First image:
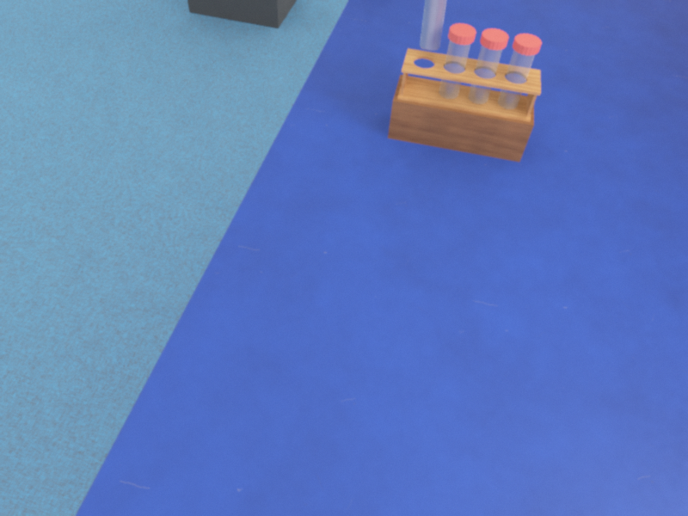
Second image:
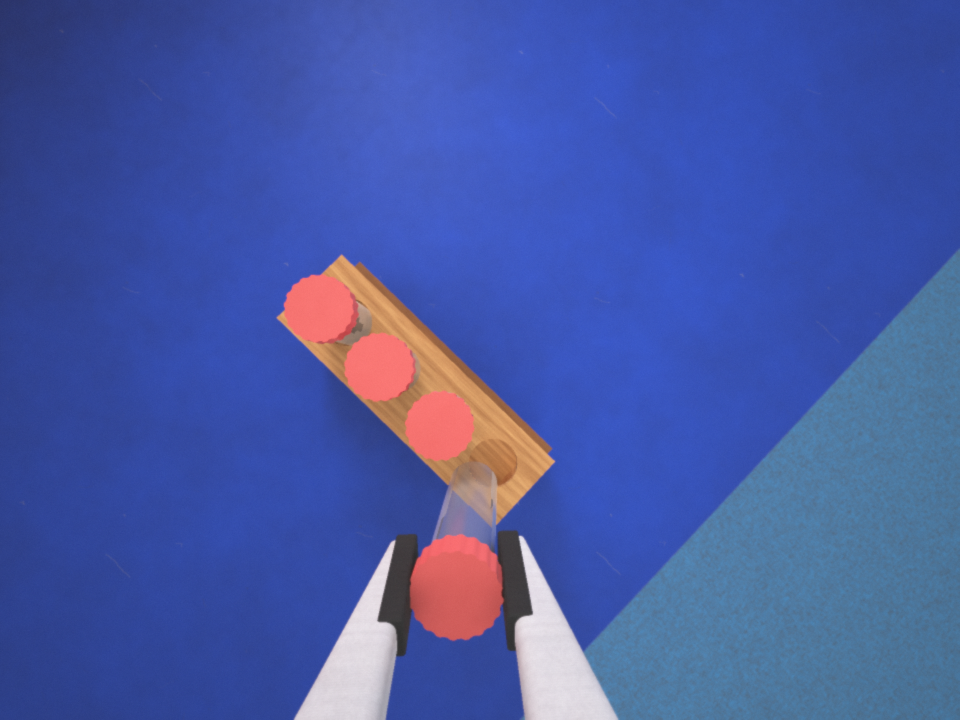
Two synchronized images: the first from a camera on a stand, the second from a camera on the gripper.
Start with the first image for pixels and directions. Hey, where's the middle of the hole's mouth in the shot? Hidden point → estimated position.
[424, 62]
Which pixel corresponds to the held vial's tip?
[429, 47]
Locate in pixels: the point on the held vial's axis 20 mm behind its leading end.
[432, 28]
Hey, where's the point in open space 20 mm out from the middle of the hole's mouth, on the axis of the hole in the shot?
[427, 45]
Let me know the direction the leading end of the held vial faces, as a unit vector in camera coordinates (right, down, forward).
[-0.04, 0.76, 0.64]
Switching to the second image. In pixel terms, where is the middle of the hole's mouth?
[493, 463]
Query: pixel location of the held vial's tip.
[473, 483]
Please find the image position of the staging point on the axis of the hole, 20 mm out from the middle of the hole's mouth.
[496, 472]
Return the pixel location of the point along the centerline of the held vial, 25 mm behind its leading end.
[469, 509]
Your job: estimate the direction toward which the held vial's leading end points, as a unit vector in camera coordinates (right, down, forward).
[0.05, -0.10, 0.99]
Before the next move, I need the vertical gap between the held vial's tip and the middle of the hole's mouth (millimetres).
11.7
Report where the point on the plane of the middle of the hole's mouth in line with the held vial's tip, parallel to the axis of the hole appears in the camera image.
[473, 477]
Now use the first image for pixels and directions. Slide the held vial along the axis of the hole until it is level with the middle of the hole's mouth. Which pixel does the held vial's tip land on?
[427, 57]
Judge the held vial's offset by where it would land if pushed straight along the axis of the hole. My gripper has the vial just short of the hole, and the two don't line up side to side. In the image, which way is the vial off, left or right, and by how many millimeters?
Right, 2.8 mm
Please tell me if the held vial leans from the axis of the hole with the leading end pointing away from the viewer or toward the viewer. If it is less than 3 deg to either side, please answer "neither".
Toward
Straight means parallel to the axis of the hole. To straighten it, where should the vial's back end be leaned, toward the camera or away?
It should be leaned toward the camera.
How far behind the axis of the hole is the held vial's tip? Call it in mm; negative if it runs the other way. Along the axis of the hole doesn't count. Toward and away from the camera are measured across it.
11.5
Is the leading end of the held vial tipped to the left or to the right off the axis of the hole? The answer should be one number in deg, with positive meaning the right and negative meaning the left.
3
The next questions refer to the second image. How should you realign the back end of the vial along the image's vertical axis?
Tilt it up
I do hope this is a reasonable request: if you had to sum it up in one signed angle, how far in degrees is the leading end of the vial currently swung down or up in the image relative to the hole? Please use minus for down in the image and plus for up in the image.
+10°
